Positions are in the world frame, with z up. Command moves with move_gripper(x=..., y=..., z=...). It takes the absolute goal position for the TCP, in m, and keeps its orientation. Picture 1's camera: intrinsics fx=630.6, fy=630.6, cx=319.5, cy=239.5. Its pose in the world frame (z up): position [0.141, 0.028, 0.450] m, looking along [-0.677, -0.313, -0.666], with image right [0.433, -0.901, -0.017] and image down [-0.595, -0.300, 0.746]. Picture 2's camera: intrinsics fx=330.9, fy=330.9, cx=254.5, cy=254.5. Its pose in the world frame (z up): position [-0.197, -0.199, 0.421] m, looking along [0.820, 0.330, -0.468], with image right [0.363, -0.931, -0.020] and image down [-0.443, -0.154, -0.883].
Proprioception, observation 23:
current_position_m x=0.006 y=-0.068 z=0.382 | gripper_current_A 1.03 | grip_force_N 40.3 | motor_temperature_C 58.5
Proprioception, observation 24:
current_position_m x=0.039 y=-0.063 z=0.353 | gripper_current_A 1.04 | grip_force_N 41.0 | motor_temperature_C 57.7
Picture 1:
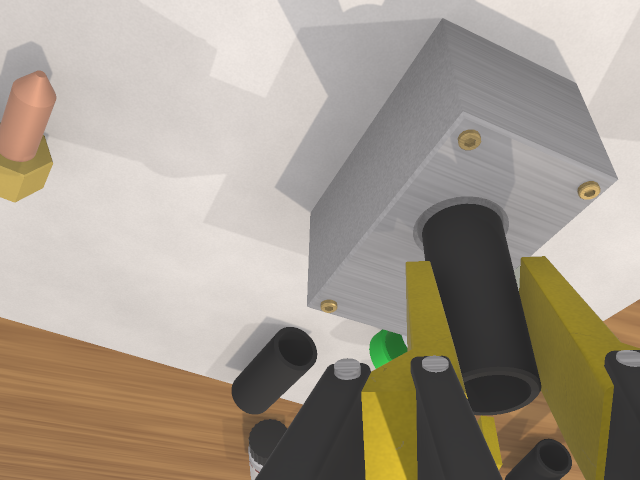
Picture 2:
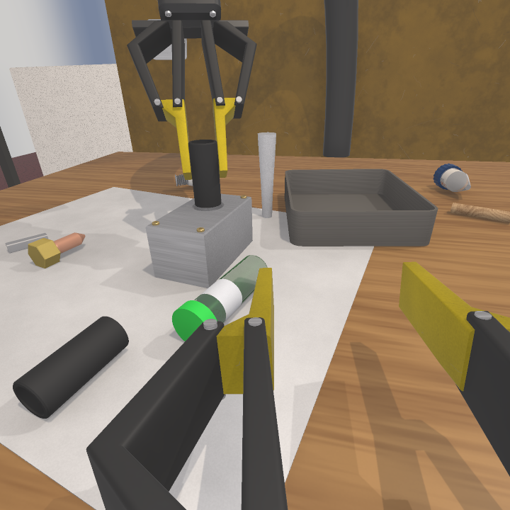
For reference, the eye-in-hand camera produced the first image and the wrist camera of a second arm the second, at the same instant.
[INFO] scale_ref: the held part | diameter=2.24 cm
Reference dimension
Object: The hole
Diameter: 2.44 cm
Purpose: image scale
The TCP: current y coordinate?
-0.063 m
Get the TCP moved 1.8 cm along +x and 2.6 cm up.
move_gripper(x=0.057, y=-0.063, z=0.379)
